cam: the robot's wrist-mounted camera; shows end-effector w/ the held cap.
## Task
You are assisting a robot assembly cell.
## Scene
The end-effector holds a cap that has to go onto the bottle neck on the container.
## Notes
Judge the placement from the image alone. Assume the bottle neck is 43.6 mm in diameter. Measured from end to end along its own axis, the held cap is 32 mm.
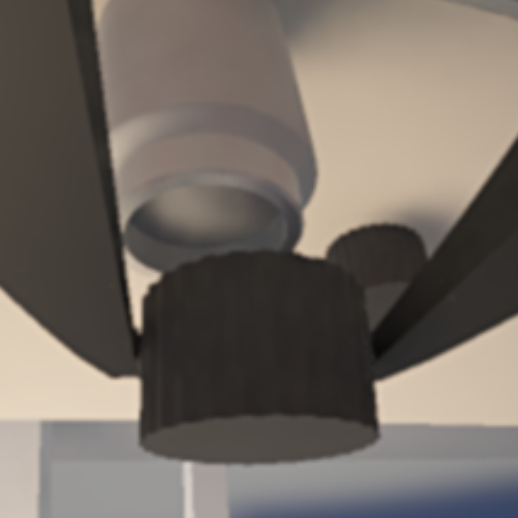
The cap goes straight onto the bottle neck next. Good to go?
No. Swing the cap's rear end 3° closer to the camera, pivoting on its leading end. Move the cap 9.3 mm left and 11.0 mm closer to the camera. Then push it straight on.
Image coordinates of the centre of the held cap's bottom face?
(253, 306)
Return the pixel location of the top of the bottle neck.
(205, 237)
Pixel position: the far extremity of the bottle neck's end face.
(212, 284)
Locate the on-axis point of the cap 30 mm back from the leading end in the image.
(259, 437)
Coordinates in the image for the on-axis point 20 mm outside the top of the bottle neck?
(210, 317)
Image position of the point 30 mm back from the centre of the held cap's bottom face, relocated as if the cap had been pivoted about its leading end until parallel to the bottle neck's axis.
(264, 435)
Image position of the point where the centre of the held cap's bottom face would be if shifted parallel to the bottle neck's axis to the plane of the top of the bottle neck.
(248, 261)
